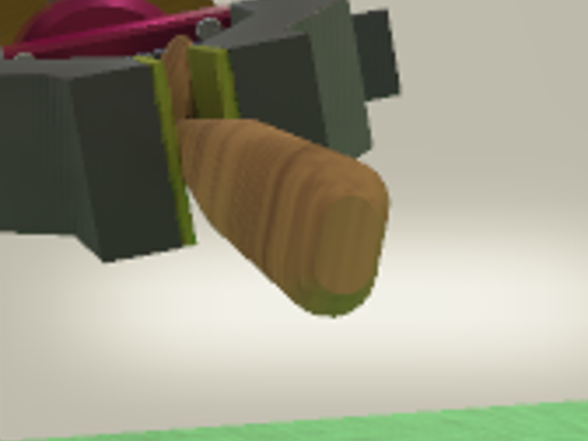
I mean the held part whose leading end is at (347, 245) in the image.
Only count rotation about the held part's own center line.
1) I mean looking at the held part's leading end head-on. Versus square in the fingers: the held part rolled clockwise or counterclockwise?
Clockwise
